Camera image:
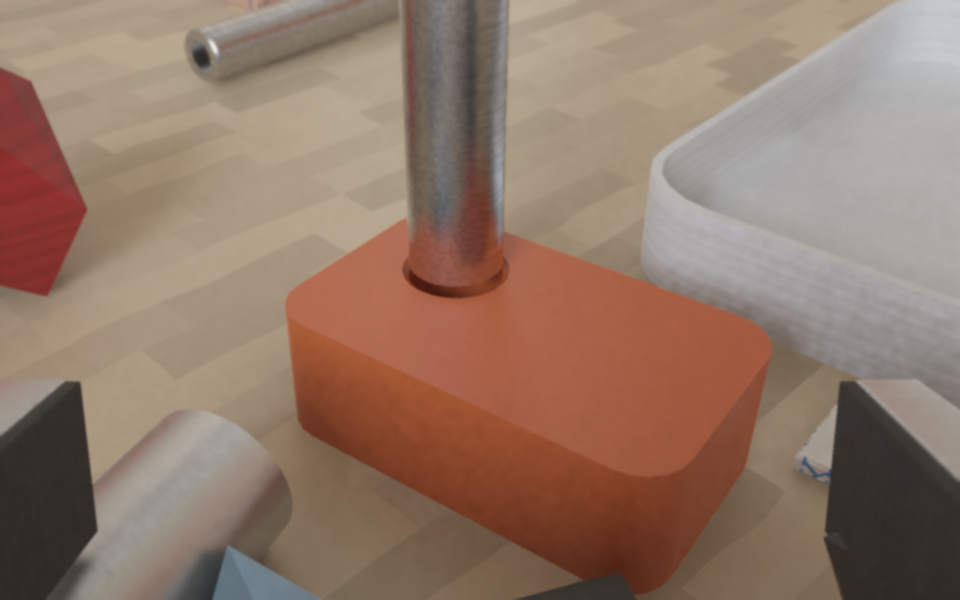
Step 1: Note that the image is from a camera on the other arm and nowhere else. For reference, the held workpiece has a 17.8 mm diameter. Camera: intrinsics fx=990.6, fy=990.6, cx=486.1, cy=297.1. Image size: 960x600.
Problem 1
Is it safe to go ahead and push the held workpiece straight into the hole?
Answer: Yes. It's lined up and straight, so push it straight in.
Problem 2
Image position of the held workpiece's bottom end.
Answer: (455, 260)
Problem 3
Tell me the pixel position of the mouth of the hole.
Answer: (456, 268)
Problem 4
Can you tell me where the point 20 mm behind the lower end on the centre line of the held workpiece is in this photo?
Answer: (455, 164)
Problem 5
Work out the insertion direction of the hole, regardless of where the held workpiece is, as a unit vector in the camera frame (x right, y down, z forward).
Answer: [-0.02, 0.83, 0.56]
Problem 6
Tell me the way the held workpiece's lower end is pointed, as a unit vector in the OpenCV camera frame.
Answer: [-0.01, 0.83, 0.56]
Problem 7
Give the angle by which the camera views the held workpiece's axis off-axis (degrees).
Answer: 58
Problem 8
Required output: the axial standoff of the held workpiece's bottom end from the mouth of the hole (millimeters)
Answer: 2
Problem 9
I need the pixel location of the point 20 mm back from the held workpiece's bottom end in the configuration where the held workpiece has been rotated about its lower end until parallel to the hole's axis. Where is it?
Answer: (456, 164)
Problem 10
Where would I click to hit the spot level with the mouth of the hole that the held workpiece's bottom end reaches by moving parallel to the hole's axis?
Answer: (455, 268)
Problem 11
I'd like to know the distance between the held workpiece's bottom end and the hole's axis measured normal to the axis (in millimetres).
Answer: 0
